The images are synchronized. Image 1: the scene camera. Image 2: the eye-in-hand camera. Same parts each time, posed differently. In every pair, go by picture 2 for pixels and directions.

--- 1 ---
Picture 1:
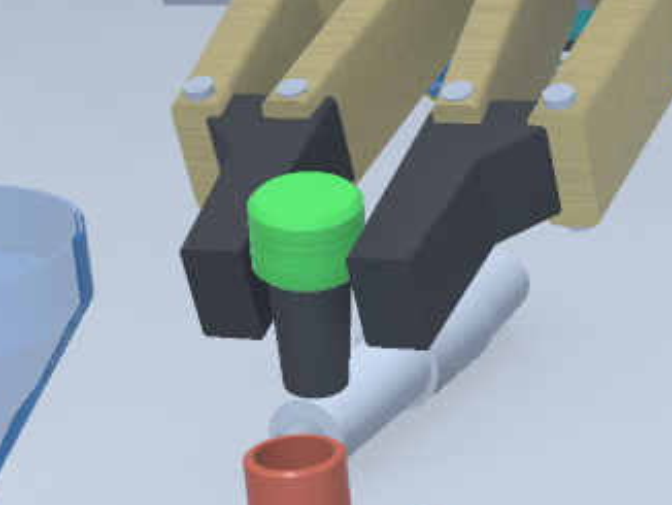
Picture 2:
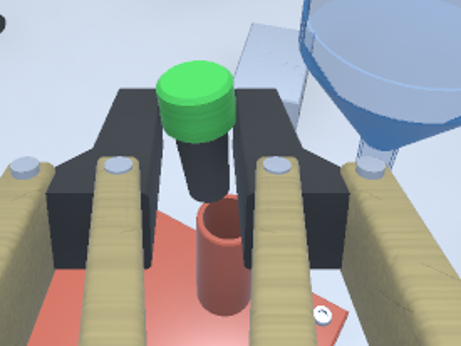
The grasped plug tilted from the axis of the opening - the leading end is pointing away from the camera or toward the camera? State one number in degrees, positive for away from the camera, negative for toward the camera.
-9
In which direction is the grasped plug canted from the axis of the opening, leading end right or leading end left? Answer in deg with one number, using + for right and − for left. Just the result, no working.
7
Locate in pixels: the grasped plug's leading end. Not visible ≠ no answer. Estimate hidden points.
[209, 188]
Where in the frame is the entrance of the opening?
[227, 218]
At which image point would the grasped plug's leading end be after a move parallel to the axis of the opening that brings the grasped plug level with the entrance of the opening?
[208, 218]
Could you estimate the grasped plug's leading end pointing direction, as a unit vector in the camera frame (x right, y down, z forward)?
[0.11, 0.84, 0.52]

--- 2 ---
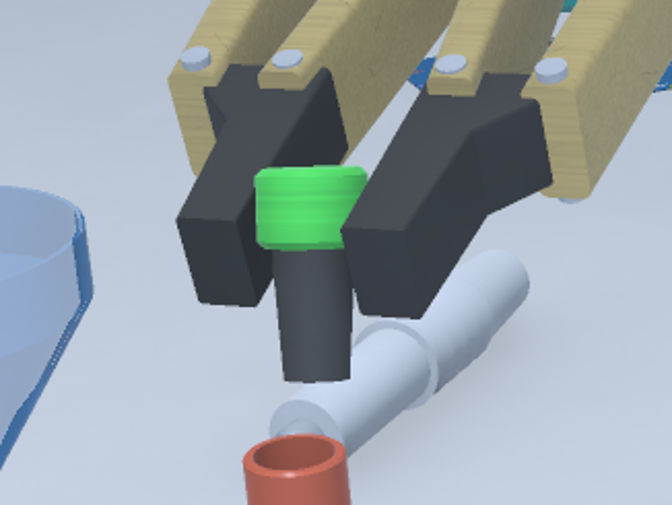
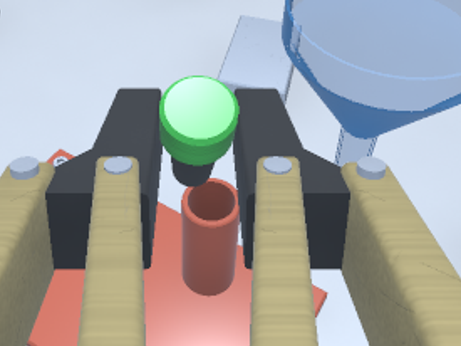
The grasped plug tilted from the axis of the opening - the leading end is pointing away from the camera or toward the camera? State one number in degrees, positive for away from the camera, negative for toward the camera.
16
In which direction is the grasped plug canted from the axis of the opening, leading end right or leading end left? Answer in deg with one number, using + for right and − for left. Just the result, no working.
-3
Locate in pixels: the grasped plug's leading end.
[191, 168]
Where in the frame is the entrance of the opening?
[211, 200]
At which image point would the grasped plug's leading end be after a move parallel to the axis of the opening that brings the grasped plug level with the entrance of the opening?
[191, 199]
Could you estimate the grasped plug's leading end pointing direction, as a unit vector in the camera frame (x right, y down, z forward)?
[-0.06, 0.54, 0.84]

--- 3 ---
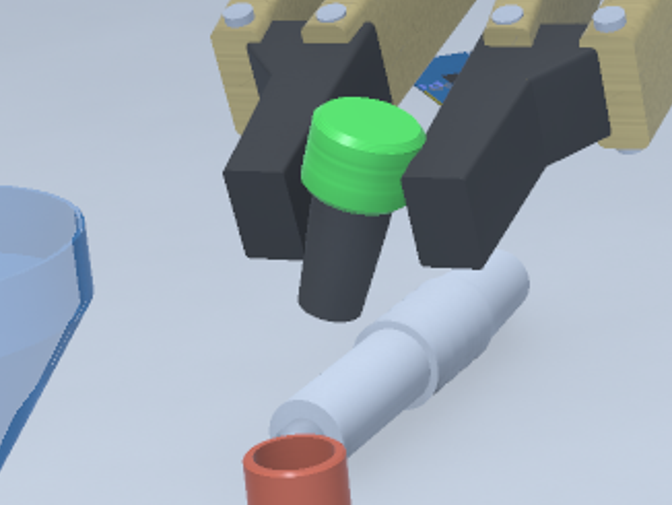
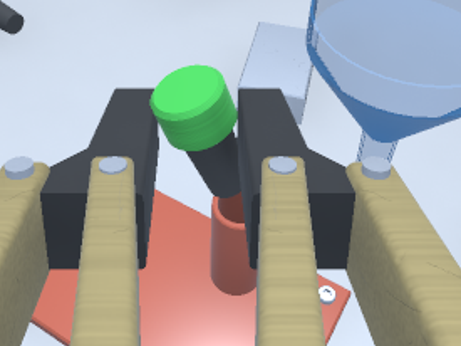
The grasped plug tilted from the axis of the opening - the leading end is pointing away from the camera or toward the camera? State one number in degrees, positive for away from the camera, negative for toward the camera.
-1
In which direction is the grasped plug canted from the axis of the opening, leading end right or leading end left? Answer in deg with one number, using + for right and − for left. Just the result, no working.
19
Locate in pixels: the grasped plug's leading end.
[228, 181]
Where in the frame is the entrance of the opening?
[240, 204]
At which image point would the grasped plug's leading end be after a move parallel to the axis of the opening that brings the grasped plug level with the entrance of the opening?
[225, 231]
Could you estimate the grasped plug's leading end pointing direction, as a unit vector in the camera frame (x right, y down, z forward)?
[0.32, 0.74, 0.59]

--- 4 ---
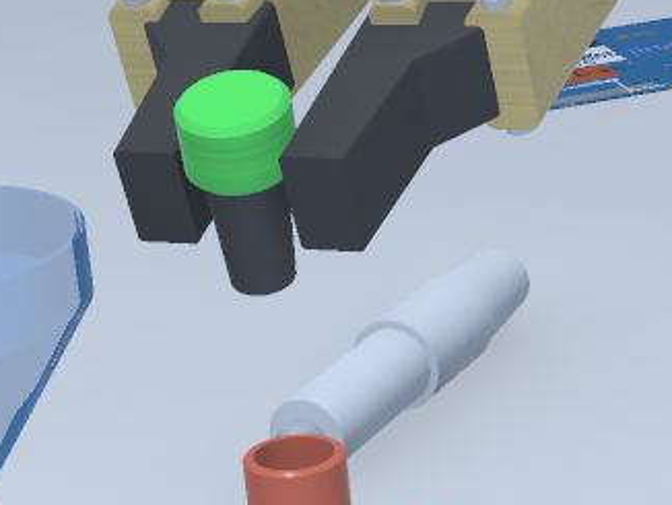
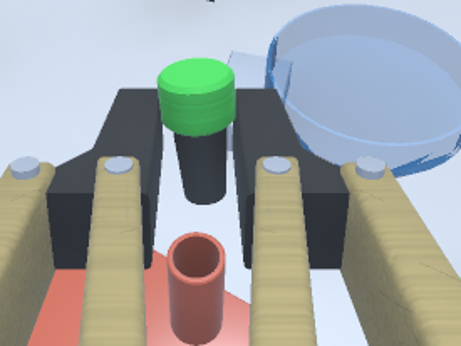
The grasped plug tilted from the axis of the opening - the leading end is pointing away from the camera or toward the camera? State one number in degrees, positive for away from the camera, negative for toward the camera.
-17
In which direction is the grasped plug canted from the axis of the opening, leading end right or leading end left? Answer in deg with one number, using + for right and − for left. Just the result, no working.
4
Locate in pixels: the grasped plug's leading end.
[205, 192]
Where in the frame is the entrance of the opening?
[196, 256]
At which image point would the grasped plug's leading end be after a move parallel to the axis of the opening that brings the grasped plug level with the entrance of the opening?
[204, 258]
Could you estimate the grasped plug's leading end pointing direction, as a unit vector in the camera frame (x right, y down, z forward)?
[0.07, 0.91, 0.42]
